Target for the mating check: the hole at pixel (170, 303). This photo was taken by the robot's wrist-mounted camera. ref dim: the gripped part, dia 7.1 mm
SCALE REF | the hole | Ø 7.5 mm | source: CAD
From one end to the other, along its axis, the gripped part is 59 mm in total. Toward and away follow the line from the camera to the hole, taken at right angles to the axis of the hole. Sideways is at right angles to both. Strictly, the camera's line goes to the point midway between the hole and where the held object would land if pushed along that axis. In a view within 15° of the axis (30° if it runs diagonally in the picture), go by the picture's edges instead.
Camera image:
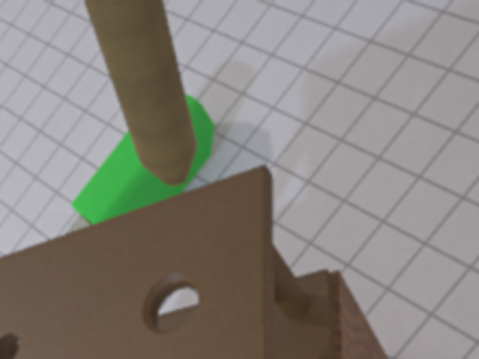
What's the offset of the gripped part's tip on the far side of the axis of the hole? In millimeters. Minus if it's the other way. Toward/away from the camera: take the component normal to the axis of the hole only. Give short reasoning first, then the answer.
Tip at (174, 174), hole at (170, 303)
Gap along the axis ≈ 9.9 mm
Pushed straight in, it lands at (212, 224)
Its miss has a component of 27.1 px to the far side
Scale that way ≈ 5.52 px/mm
Offset = 27.1 / 5.52 = 4.9 mm
So: 4.9
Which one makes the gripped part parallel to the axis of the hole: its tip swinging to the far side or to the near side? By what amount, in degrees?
Near side, 12°
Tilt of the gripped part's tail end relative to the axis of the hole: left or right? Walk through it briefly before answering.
Tip at (174, 174)
10 mm back along its center line: (155, 107)
If it were straight, that would be at (127, 113)
The difference has a component of 24.1 px right
At about 9.53 px/mm, that's 24.1 / 9.53 = 2.5 mm
Its tail end leans asin(2.5 / 10) = 14° that way, so its tip points left
So: Right
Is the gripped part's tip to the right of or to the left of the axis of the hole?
Right
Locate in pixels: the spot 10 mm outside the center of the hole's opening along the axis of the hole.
(127, 260)
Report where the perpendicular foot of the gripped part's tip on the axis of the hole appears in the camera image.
(128, 261)
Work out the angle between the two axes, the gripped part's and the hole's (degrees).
19°
